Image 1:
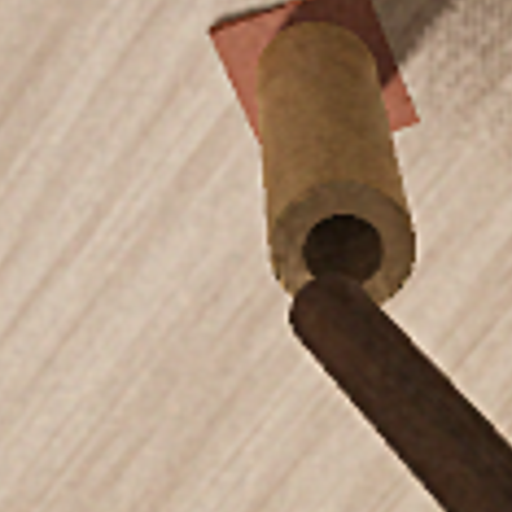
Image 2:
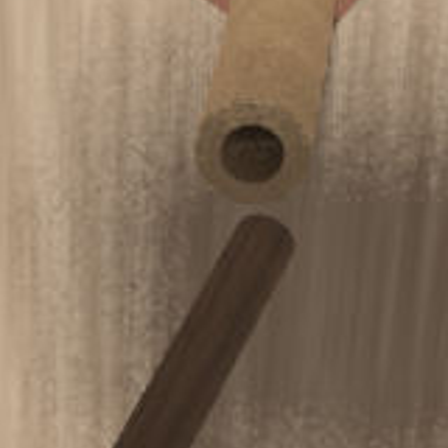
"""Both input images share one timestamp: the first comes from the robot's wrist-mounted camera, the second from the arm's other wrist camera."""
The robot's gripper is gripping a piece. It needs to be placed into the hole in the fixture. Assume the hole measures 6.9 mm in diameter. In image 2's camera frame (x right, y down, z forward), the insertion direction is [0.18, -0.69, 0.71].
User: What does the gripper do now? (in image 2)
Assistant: Tilt the piece's back end 13 degrees right and 12 degrees towards the camera, pivoting on its tip. Shift the piece 3.1 mm left. Then push it straight in.
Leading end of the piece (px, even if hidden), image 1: [325, 308]
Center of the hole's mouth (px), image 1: [343, 251]
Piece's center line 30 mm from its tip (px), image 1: [486, 486]
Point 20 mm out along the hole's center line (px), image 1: [359, 357]
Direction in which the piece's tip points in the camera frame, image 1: [-0.50, -0.45, 0.74]
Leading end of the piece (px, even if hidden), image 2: [267, 236]
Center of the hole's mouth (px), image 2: [252, 154]
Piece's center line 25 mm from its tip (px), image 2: [174, 405]
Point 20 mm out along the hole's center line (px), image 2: [231, 253]
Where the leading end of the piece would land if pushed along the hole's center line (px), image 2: [281, 159]
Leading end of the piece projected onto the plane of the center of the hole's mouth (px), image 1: [315, 229]
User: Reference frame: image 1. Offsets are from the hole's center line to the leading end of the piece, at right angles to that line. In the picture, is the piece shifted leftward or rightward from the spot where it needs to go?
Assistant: It's shifted leftward.
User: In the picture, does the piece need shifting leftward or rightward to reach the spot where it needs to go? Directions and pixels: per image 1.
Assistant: It needs shifting rightward.
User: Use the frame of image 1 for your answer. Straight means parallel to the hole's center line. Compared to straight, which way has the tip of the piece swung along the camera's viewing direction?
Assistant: Toward the camera
